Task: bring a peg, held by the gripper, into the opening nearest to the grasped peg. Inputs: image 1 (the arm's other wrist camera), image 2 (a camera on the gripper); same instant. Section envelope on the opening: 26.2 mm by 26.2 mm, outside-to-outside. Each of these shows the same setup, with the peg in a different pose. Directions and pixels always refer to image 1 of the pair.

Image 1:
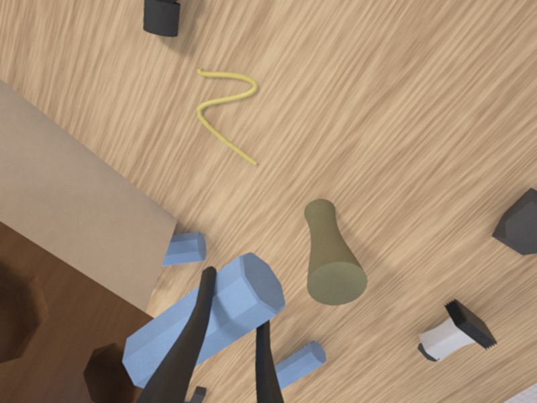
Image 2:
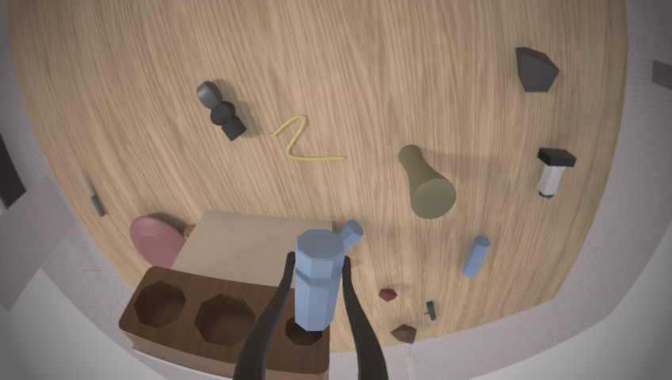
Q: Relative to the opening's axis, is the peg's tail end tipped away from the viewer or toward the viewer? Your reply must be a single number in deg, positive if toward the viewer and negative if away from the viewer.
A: -3
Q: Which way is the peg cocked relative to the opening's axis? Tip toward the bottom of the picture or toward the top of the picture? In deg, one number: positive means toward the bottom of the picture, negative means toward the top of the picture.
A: +1
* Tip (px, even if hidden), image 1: (147, 360)

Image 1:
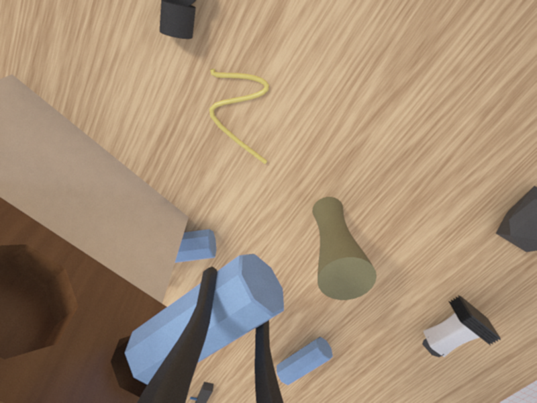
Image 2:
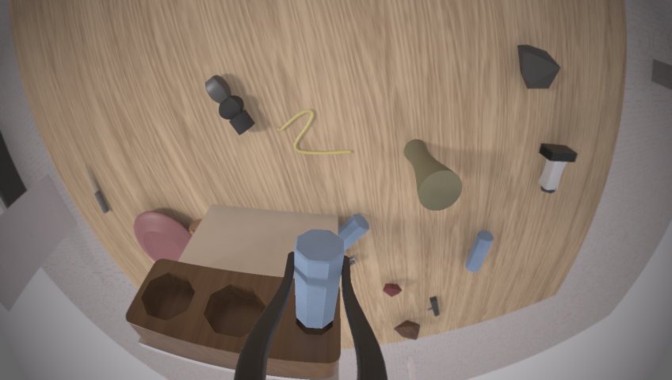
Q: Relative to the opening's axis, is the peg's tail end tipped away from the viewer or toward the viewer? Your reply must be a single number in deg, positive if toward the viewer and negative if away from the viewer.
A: 0
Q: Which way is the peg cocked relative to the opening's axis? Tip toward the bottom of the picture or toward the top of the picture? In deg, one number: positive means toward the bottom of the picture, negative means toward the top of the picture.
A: 0
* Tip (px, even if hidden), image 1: (150, 356)

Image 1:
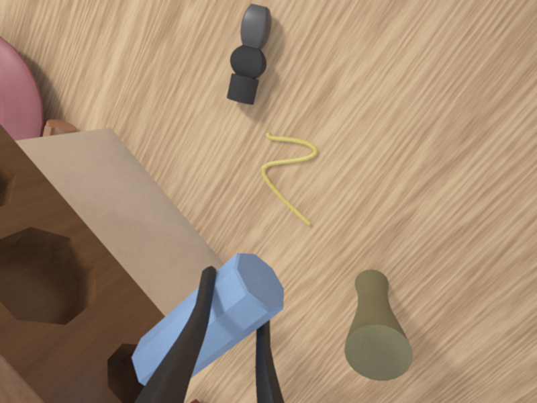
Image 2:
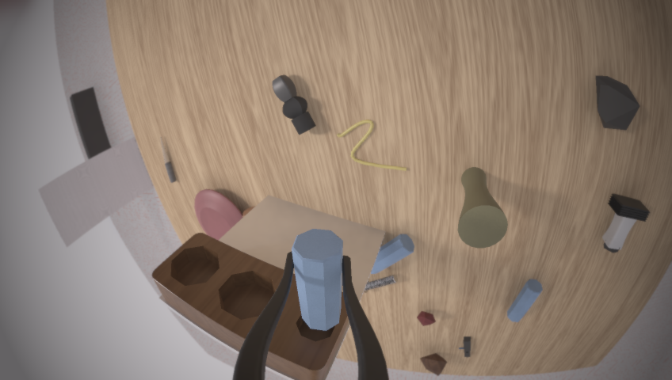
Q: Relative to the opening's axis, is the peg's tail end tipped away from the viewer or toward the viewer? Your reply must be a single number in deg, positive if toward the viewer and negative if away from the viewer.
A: +2
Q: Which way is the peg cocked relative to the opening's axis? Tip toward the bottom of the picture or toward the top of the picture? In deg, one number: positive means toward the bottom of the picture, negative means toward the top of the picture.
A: +5
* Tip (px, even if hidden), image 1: (158, 363)

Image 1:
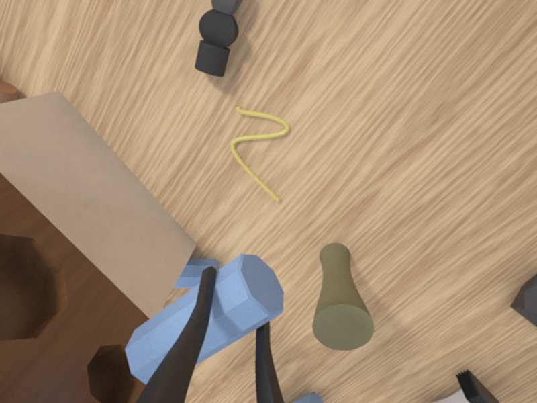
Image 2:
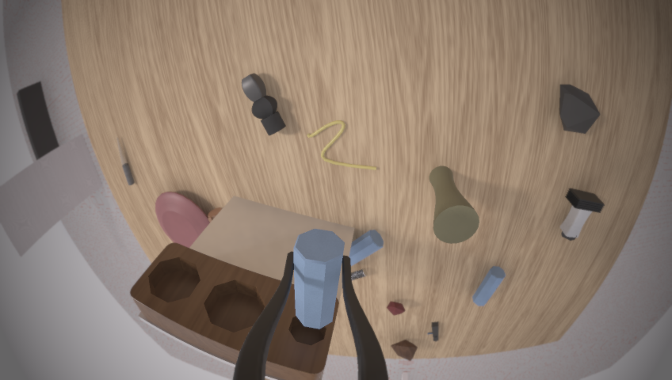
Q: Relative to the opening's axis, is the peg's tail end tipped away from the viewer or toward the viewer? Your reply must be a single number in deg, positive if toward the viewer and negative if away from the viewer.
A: +2
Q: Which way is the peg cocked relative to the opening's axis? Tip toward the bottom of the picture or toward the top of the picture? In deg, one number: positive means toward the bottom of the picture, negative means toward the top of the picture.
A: +4
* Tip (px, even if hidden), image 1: (150, 356)

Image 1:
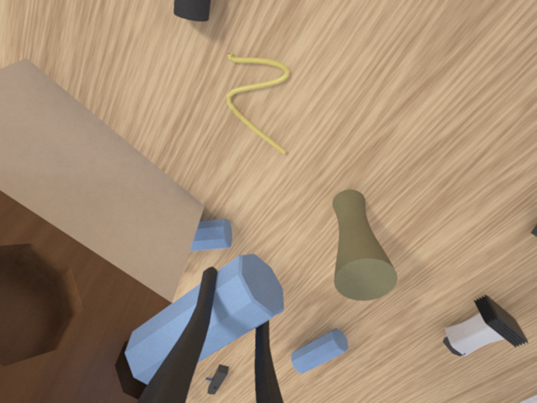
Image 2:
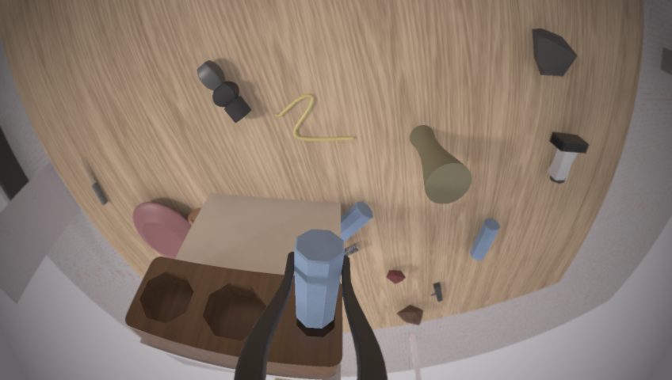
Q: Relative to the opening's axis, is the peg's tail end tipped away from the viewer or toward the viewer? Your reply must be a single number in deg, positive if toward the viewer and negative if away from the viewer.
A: -4
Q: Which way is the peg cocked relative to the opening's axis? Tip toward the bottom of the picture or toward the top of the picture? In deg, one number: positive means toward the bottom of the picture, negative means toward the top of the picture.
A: +3
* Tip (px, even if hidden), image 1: (150, 356)
